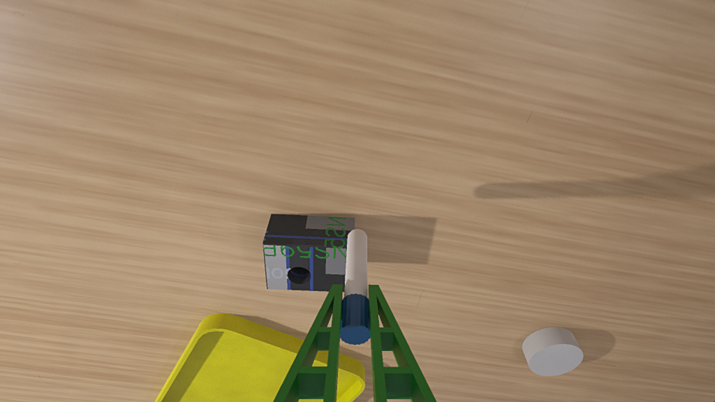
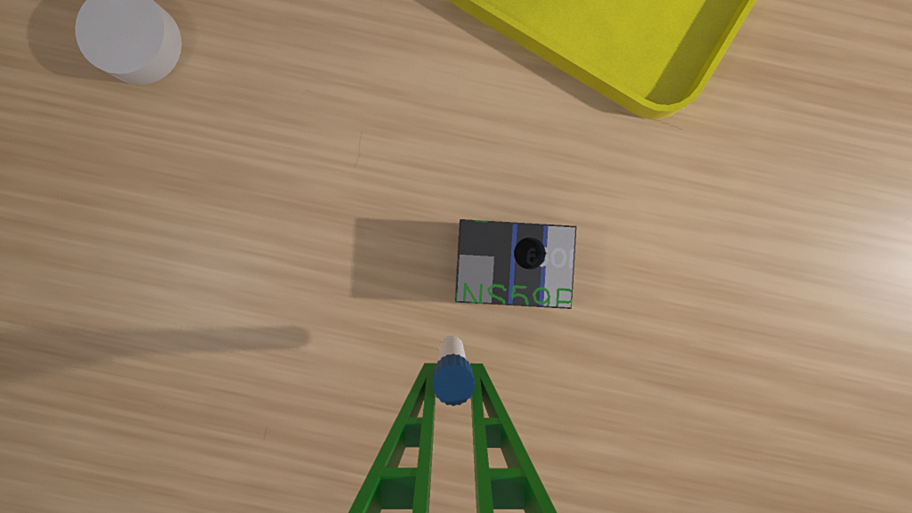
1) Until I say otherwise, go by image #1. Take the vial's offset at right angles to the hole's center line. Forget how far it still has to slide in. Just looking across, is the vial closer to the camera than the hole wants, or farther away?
closer
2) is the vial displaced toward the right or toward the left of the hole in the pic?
toward the right
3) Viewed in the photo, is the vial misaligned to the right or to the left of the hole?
Right
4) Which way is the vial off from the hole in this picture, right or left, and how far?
Right, 24.9 mm
